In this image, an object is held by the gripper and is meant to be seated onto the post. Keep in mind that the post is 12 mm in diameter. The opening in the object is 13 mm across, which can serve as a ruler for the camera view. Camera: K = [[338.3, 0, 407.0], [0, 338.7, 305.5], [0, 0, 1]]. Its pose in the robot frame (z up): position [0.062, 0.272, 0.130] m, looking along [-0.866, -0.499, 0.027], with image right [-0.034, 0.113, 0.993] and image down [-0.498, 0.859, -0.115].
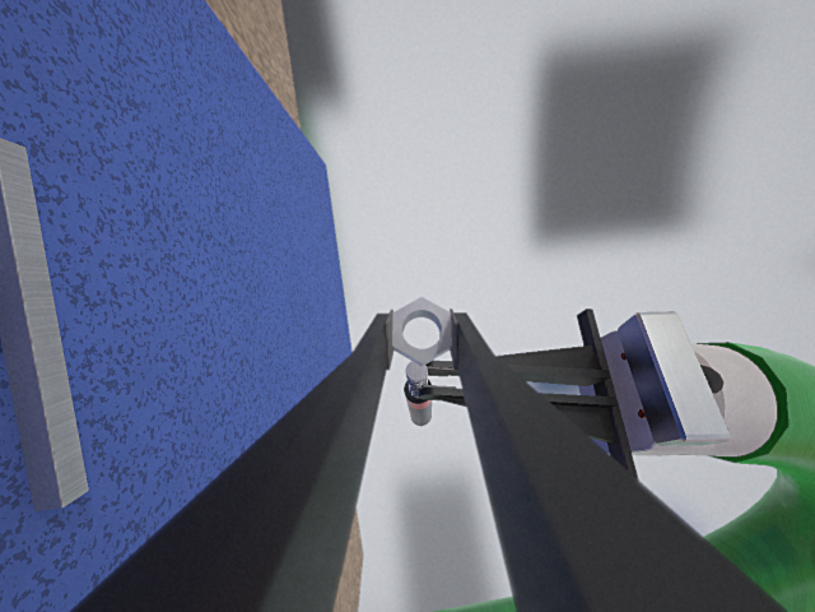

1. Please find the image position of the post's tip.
x=416, y=370
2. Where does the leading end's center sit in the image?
x=421, y=335
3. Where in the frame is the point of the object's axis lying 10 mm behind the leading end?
x=421, y=329
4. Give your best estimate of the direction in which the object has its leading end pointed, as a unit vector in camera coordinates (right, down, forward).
[0.02, 0.28, 0.96]
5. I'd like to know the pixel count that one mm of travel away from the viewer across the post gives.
1.9
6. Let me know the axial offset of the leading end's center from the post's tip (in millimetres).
62 mm
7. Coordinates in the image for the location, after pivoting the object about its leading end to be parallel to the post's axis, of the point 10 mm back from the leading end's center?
x=420, y=323
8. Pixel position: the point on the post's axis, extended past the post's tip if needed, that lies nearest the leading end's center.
x=411, y=320
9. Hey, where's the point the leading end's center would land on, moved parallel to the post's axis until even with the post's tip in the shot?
x=423, y=381
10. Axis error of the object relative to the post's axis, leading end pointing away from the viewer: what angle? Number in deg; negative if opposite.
11
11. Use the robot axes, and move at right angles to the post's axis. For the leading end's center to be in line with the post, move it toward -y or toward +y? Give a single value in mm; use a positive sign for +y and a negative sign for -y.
-6
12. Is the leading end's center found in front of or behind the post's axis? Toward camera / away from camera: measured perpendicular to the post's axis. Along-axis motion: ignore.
in front
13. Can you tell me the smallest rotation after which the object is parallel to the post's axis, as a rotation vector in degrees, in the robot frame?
[0, 1, -11]
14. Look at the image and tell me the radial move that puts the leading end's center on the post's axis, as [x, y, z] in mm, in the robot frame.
[0.2, -6.2, -2.8]
